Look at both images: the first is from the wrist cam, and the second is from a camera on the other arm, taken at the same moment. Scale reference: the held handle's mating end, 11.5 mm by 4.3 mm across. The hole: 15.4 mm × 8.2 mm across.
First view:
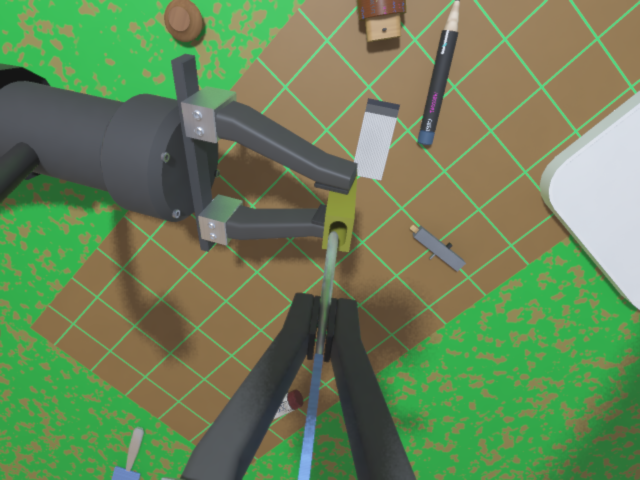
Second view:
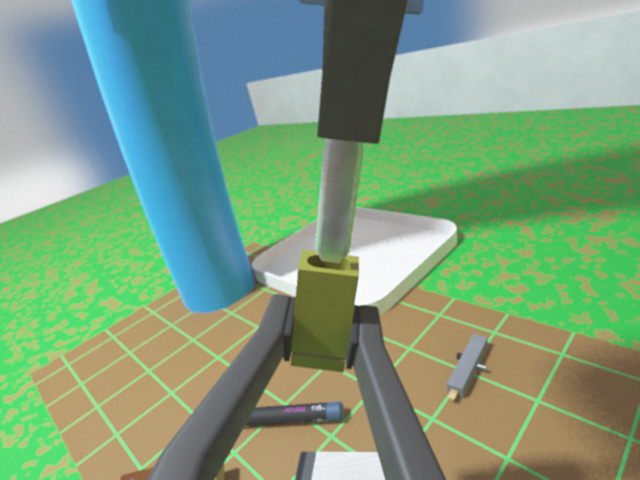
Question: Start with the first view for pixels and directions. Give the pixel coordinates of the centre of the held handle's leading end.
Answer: (333, 237)

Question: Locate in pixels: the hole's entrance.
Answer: (337, 234)

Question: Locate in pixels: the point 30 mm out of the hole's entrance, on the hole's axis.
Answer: (332, 280)

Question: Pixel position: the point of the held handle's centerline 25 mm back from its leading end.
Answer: (328, 275)

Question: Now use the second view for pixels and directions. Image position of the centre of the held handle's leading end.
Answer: (331, 260)

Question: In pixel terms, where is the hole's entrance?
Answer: (329, 262)

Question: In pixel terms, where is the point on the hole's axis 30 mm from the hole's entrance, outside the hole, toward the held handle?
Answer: (339, 178)

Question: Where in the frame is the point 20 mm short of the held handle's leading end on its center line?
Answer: (337, 204)

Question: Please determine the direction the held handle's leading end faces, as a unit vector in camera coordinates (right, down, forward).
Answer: [-0.08, 0.88, 0.48]

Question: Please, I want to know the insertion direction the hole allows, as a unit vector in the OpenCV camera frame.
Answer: [-0.09, 0.87, 0.48]

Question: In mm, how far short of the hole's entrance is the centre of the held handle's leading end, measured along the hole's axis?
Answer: 2.0 mm

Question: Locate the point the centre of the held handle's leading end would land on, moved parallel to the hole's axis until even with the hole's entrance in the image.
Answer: (330, 265)

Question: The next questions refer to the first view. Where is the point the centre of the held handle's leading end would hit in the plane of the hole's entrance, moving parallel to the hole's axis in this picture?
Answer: (333, 234)

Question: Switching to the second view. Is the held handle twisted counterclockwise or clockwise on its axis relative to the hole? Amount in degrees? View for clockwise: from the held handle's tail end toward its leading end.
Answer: 0°

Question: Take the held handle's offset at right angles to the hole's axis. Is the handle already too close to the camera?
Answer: Yes

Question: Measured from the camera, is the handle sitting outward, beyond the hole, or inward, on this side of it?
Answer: Inward
